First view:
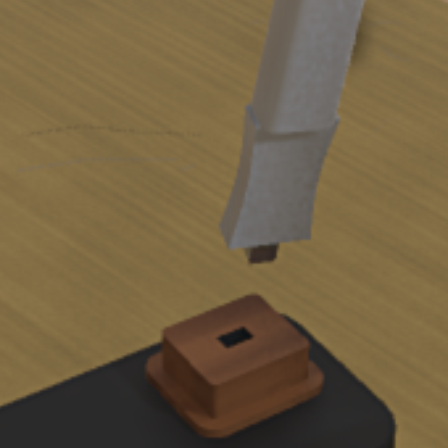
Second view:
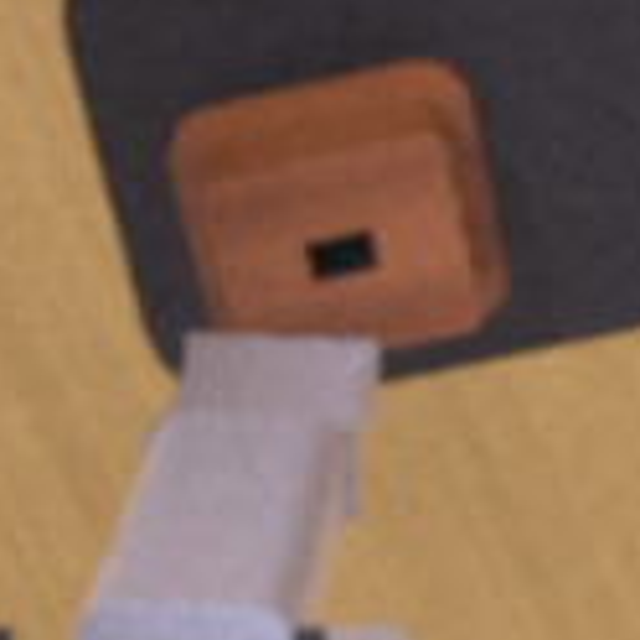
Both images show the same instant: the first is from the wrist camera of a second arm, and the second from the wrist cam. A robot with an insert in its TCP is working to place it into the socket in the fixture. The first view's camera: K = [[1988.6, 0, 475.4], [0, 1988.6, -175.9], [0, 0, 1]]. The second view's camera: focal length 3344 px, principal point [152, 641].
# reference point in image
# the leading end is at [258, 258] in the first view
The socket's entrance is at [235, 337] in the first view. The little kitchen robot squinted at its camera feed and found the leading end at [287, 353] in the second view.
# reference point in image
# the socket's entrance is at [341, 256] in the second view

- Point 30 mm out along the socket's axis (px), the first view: [239, 144]
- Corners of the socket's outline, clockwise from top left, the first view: [216, 337], [243, 326], [254, 337], [227, 348]
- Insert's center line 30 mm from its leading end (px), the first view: [300, 80]
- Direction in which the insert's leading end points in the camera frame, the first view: [-0.22, 0.84, 0.49]
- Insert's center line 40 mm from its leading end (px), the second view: [219, 573]
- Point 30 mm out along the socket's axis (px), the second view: [355, 483]
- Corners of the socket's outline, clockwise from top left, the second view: [303, 243], [370, 228], [380, 268], [312, 283]
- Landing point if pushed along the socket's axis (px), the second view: [285, 276]
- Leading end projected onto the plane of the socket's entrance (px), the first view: [256, 325]
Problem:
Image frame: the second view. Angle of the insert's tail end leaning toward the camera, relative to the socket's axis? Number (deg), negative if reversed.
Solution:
10
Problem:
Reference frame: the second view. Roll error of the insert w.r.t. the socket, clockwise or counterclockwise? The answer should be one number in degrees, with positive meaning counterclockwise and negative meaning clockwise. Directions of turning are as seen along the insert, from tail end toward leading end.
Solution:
-14
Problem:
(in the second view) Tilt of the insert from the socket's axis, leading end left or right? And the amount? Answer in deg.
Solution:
Right, 5°
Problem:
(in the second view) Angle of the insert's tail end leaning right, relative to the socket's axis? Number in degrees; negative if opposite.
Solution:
-5
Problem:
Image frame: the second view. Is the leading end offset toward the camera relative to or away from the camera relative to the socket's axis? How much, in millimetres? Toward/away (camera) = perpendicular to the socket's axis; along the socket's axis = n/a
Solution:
Away, 1 mm
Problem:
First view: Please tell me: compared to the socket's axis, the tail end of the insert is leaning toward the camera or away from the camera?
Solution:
Toward
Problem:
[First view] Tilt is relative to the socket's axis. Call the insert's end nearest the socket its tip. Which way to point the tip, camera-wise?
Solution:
Toward the camera.
